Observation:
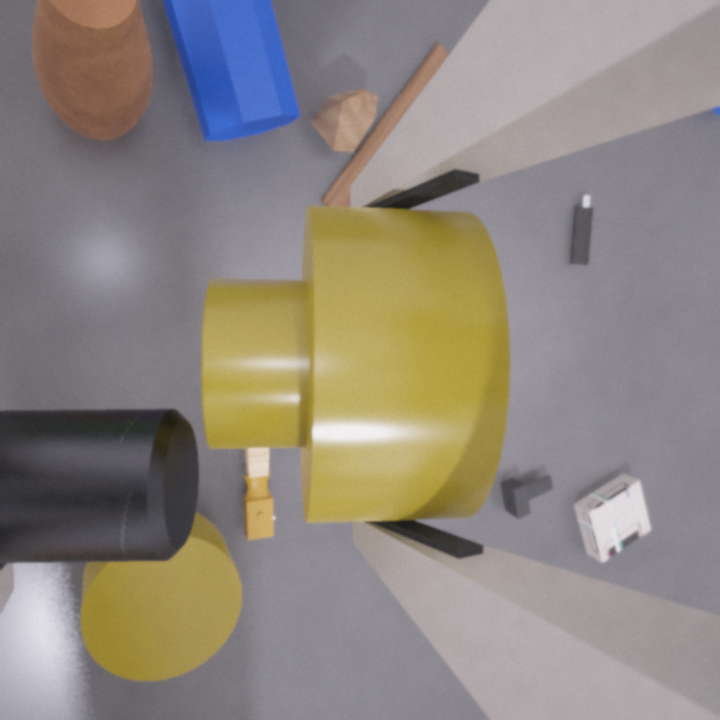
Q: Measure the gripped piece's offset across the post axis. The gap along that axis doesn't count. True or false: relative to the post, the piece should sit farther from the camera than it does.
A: False

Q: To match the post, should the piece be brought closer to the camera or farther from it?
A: Closer

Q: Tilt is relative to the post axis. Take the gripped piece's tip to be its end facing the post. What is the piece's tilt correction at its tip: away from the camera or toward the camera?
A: The tip needs 7° away from the camera.

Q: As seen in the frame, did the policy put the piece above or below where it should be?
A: Above

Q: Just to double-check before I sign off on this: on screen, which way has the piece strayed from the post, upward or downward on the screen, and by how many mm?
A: Upward, 21 mm
